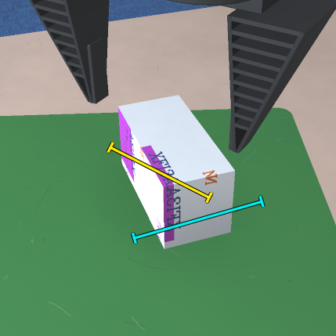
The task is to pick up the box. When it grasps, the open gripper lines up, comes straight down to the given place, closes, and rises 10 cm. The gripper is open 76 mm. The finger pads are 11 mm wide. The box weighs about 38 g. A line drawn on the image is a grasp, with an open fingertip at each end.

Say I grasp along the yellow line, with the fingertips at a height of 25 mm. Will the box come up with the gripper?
No.
